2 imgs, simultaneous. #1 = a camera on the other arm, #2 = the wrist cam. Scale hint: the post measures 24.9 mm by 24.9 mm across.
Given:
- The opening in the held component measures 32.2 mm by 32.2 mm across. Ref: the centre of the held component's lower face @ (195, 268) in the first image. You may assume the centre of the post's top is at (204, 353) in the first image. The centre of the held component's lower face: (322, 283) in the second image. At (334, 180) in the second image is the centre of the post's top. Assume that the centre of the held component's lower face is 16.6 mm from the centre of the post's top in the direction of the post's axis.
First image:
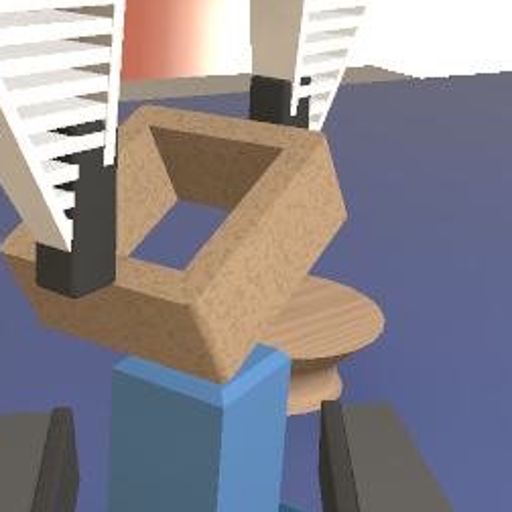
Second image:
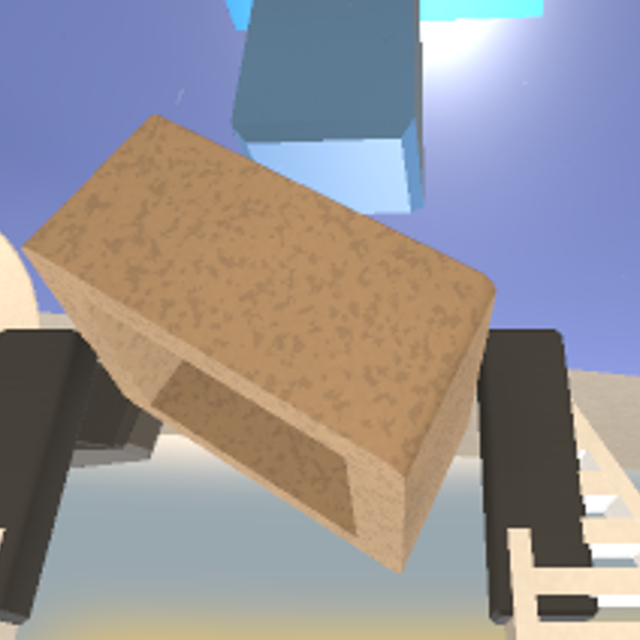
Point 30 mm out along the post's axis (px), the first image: (213, 204)
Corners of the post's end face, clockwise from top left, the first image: (127, 357), (190, 320), (278, 349), (220, 390)
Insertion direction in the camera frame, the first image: [-0.08, 0.96, 0.27]
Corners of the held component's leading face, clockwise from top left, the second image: (147, 107), (499, 279), (468, 428), (212, 285)
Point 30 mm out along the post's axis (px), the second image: (318, 402)
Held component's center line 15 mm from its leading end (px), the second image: (251, 390)
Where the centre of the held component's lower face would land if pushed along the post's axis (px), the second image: (330, 169)
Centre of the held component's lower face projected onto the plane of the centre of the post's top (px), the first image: (191, 348)
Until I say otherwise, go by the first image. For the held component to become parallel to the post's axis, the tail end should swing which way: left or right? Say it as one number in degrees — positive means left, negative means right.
-19
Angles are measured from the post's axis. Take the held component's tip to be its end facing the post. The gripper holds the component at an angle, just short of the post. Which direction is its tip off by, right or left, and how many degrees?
Right, 19 degrees
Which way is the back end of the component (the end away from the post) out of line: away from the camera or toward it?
Toward it
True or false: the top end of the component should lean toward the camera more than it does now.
False
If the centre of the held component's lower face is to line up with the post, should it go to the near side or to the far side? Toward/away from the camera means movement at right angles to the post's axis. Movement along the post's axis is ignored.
Near side
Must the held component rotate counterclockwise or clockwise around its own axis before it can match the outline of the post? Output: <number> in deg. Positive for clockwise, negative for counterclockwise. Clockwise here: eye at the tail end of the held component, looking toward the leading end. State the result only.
-4
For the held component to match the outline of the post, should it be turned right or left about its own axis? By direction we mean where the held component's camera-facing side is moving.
Right
